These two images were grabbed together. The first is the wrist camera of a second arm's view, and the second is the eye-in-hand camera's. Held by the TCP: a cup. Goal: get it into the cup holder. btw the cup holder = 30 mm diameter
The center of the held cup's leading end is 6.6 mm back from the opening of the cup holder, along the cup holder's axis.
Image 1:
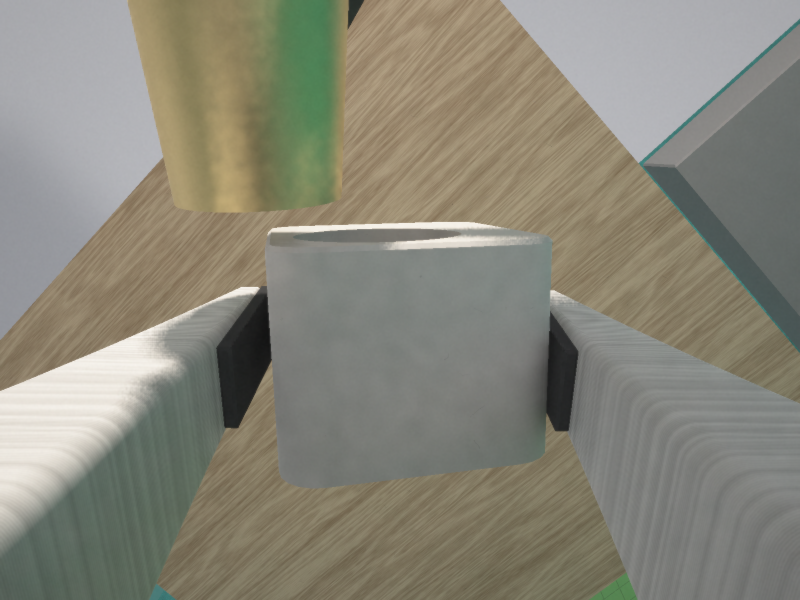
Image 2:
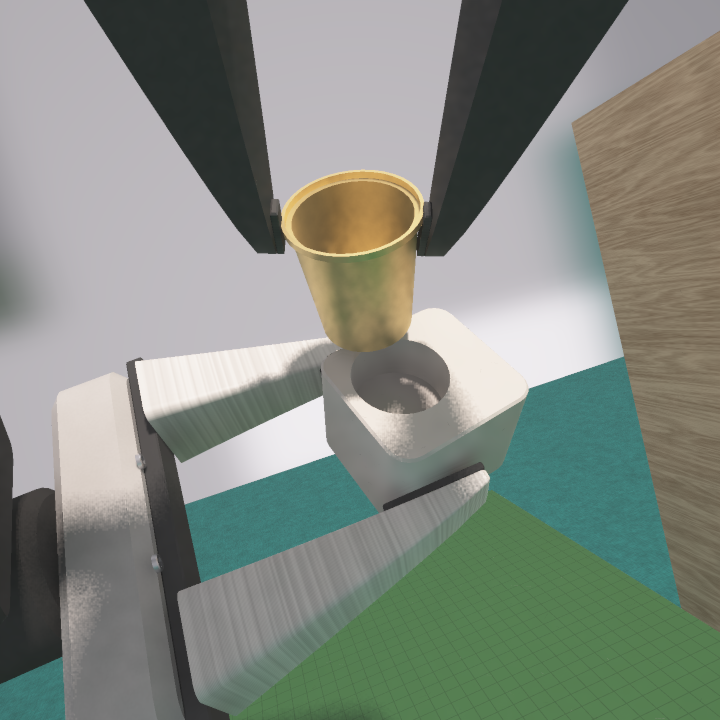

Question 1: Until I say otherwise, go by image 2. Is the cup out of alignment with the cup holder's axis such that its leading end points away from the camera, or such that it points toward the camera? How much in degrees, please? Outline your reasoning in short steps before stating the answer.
If it were straight, the cup would be seen about 47° from end-on
It's seen about 45° from end-on
Its tail end leans 47 - 45 = 2° toward the camera, so its leading end points away from the camera
Final answer: Away, 2 degrees

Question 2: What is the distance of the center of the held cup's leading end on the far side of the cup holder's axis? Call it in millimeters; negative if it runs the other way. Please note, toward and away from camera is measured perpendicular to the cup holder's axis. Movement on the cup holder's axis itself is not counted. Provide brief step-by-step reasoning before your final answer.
Image 2: leading end at [367, 318], cup holder at [400, 374]
Image 1: leading end at [260, 199], cup holder at [377, 234]
Let g be the gap along the axis, d the offset away from image 2's camera, and s the offset to the right in image 2
s ≈ -11.0 mm
In image 2 it looks 16.7 mm out along the axis: 0.66 g + 0.75 d + 0.04 s = 16.7
In image 1 it looks 6.5 mm out along the axis: 1.0 g + 0.04 d + 0.07 s = 6.5
Solving: g = 6.6 mm, d = 17.1 mm
Final answer: 17.1

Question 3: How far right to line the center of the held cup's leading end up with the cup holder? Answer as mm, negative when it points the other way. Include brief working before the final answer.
Leading end at [367, 318], cup holder at [400, 374]
Gap along the axis ≈ 6.6 mm
Pushed straight in, it lands at [366, 333]
Its miss has a component of 35.3 px left
Scale that way ≈ 3.2 px/mm
Offset = 35.3 / 3.2 = 11.0 mm
Final answer: 11.0

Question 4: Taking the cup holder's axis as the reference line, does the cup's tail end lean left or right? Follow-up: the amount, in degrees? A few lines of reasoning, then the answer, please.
Leading end at [367, 318]
30 mm back along its center line: [356, 241]
If it were straight, that would be at [368, 238]
The difference has a component of 11.9 px left
At about 3.65 px/mm, that's 11.9 / 3.65 = 3.3 mm
Its tail end leans asin(3.3 / 30) = 6° that way, so its leading end points right
Final answer: Left, 6 degrees

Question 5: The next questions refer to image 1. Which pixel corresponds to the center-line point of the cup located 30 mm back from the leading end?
[242, 6]

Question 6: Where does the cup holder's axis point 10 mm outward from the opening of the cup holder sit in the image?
[376, 177]

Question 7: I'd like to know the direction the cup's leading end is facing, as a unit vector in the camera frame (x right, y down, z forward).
[0.02, 0.95, 0.32]

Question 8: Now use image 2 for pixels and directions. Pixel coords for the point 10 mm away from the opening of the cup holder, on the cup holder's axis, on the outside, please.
[402, 351]

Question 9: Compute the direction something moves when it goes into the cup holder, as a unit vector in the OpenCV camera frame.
[0.00, 0.68, 0.73]

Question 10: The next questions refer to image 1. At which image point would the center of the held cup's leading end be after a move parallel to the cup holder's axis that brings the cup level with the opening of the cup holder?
[262, 237]
